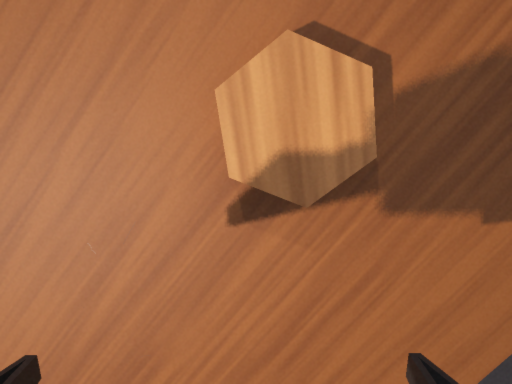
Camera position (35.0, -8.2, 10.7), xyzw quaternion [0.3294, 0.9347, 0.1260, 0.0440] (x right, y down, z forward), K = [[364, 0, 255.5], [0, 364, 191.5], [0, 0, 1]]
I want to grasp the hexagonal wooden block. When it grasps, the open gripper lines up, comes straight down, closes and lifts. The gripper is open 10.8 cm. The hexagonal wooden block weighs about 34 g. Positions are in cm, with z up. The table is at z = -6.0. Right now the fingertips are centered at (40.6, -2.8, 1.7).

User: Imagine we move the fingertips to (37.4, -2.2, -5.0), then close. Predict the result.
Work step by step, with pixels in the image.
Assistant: Open fingertips: (180, 233) and (414, 232)
Their height above the table: 1.0 cm
Way in: clear.
Between the pads: nothing. They close 1.0 cm to the side of it.
Answer: The fingers miss it, and close on air.
